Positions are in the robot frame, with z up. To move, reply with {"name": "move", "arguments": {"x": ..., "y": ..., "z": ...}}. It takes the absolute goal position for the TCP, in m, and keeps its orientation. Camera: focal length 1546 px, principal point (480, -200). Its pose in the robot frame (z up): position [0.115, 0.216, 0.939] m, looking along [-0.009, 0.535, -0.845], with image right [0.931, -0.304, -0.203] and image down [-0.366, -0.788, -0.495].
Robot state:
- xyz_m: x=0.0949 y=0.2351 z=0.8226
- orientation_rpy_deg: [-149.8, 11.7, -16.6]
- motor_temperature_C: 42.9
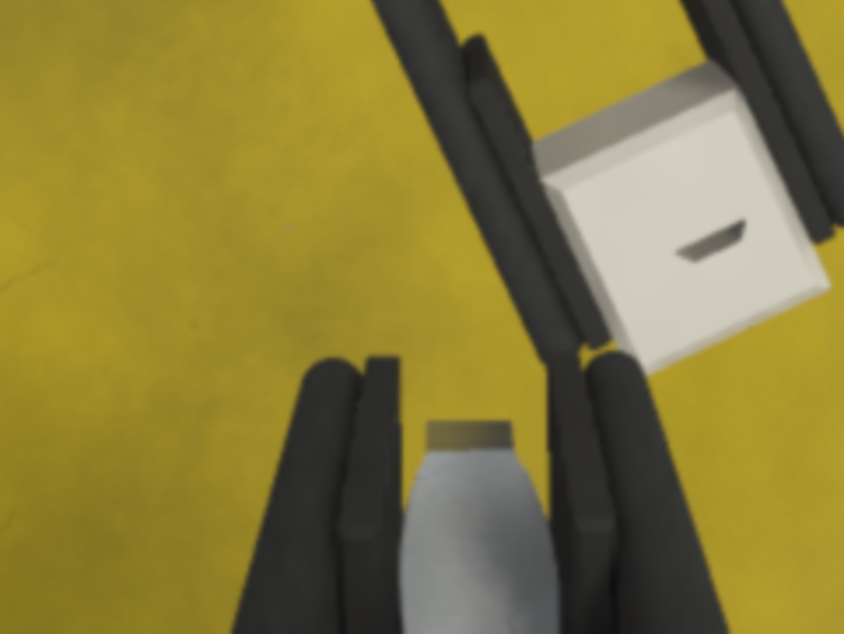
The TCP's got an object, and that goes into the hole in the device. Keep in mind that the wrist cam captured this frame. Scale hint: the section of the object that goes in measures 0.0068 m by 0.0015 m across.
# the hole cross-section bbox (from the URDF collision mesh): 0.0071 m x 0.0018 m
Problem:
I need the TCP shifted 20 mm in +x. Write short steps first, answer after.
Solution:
Now at x=0.0949 y=0.2351 z=0.8226
Move by x=0.0200 y=0.0000 z=0.0000
x: 0.0949 + 0.0200 = 0.1149
y: 0.2351 + 0.0000 = 0.2351
z: 0.8226 + 0.0000 = 0.8226
So: {"name": "move", "arguments": {"x": 0.1149, "y": 0.2351, "z": 0.8226}}

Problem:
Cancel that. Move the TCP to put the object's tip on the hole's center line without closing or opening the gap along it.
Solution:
{"name": "move", "arguments": {"x": 0.1193, "y": 0.2363, "z": 0.8226}}
